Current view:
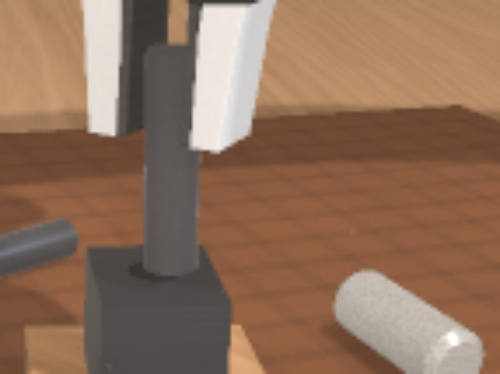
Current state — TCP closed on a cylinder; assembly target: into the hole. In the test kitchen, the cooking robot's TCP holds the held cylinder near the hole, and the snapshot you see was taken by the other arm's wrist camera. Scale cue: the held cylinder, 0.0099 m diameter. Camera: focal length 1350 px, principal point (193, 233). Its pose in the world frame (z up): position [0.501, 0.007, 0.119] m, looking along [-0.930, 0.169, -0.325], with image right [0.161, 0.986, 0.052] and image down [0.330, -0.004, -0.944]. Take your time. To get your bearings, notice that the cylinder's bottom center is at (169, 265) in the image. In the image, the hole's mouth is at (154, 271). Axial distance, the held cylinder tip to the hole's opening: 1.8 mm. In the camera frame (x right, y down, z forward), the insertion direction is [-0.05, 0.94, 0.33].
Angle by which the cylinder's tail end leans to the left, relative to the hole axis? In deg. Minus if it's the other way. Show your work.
Bottom at (169, 265)
30 mm back along its center line: (173, 107)
If it were straight, that would be at (177, 105)
The difference has a component of 4.1 px to the left
At about 5.7 px/mm, that's 4.1 / 5.7 = 0.7 mm
Its tail end leans asin(0.7 / 30) = 1° that way, so its bottom points to the right
=> +1
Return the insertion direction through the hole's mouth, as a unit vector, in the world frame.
[0.00, 0.00, -1.00]
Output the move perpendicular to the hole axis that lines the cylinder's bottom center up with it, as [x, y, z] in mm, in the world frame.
[-1.7, -2.5, 0.0]
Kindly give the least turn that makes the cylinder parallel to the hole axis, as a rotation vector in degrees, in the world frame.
[-2, -3, 0]
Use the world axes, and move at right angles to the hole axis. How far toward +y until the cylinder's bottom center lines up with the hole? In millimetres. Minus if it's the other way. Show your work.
Move to the right ≈ -2.7 mm, along [0.16, 0.99, 0.00]
Move further from the camera ≈ 1.3 mm, along [-0.99, 0.16, 0.00]
y: -2.7 × 0.99 + 1.3 × 0.16 = -2.5 mm
=> -2.5
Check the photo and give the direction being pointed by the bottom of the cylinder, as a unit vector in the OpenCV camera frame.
[-0.03, 0.93, 0.37]
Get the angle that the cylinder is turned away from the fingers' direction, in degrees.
5 degrees
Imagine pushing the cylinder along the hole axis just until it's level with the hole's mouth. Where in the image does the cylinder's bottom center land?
(169, 274)
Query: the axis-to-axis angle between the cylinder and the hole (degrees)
3 degrees
